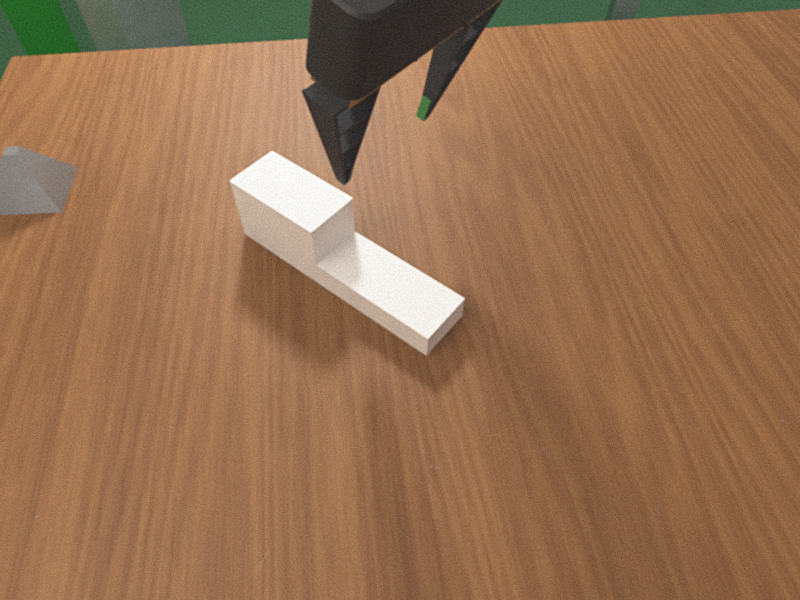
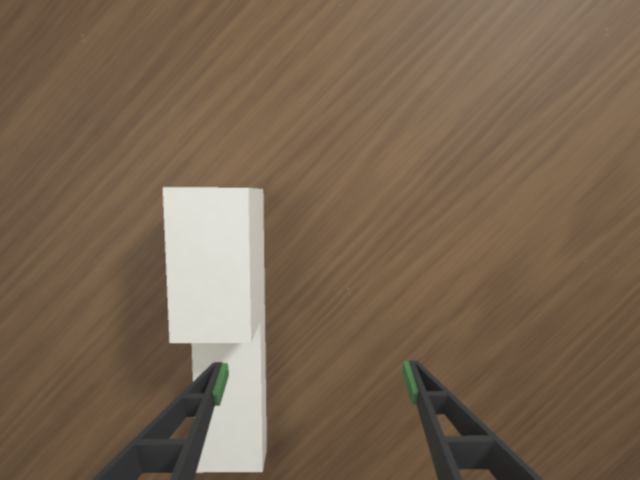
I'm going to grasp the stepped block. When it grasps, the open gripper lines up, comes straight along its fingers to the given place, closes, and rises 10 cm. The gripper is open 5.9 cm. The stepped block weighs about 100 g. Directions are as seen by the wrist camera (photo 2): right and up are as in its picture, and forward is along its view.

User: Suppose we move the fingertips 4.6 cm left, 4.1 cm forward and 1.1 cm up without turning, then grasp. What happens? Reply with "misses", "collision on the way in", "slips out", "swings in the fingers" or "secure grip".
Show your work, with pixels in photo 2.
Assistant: Open fingertips: (148, 312) and (280, 311)
Their height above the table: 1.7 cm
Way in: clear.
The fingers overlap it by 2.4 cm from their tips.
Width at the pads: 3.0 cm
Once gripped, the pads press on it head-on.
Weight: about 100 g
Center of mass: (224, 304)
The pads can hold that.
Answer: secure grip
